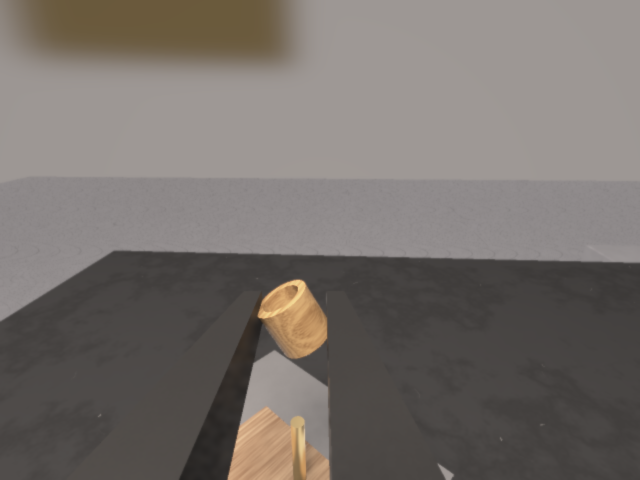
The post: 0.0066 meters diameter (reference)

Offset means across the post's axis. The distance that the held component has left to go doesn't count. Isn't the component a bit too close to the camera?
Yes
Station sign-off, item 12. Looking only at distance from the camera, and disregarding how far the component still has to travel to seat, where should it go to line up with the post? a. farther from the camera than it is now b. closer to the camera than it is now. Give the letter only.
a
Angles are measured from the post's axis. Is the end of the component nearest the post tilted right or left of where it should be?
right
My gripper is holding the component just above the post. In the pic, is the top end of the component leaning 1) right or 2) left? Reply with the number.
2
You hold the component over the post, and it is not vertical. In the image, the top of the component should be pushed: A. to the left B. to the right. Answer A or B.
B
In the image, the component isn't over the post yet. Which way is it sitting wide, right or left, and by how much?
Right, 5.5 mm
